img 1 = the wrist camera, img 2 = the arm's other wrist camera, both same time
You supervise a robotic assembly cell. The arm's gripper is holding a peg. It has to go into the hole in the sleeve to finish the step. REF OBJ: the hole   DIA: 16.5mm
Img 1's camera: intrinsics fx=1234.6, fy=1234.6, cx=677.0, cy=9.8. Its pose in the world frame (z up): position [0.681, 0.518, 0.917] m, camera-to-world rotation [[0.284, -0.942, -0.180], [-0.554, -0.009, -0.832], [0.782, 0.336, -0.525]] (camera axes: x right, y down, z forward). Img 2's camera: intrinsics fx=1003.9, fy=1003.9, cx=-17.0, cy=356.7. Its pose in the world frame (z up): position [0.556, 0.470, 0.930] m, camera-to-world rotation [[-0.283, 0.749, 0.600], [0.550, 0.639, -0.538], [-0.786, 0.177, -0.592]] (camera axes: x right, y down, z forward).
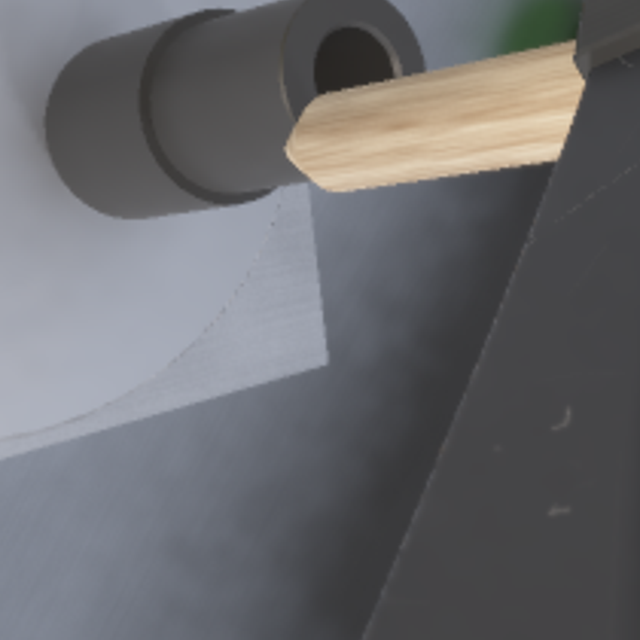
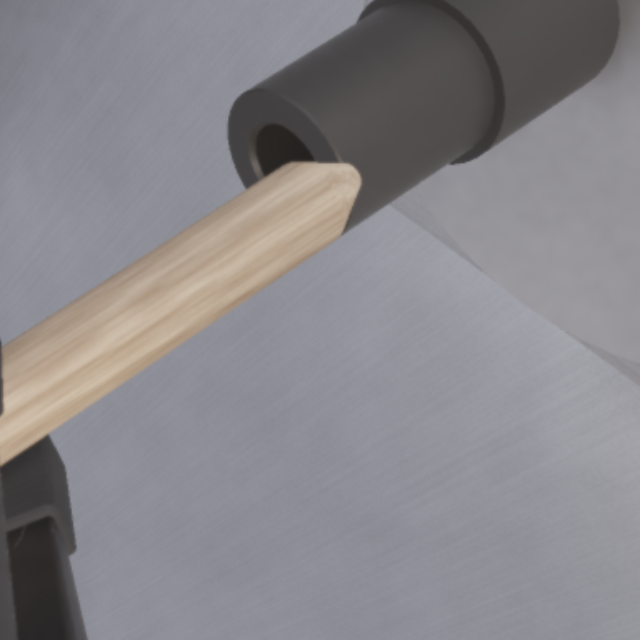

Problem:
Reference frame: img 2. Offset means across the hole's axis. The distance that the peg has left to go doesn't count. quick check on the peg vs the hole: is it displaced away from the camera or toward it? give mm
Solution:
toward the camera, 16.6 mm
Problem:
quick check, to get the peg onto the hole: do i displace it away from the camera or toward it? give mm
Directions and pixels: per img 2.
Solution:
away from the camera, 16.6 mm
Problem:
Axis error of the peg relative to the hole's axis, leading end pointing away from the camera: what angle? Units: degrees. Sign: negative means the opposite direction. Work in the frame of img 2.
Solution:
0.0
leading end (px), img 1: (298, 149)
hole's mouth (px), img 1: (359, 76)
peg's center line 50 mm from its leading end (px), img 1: (558, 101)
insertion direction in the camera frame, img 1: [-0.82, 0.18, 0.54]
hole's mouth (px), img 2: (284, 169)
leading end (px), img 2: (350, 176)
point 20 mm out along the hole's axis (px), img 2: (196, 226)
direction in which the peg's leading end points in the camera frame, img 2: [0.82, -0.53, 0.21]
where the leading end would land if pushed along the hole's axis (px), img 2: (356, 172)
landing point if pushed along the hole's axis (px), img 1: (292, 150)
